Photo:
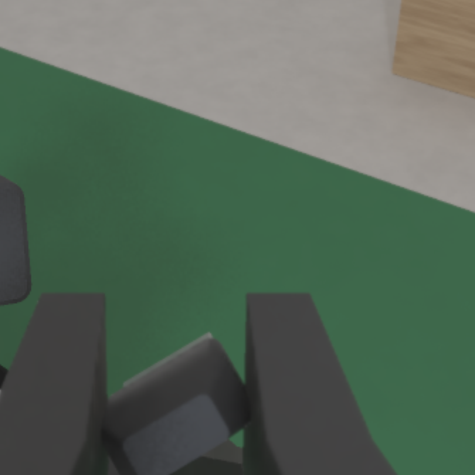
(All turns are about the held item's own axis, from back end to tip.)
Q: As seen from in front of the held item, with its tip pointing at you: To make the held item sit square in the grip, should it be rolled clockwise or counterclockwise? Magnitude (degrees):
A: Counterclockwise, 30 deg
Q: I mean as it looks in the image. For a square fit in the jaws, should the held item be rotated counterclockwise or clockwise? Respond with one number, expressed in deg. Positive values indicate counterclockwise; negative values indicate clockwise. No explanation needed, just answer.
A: -30
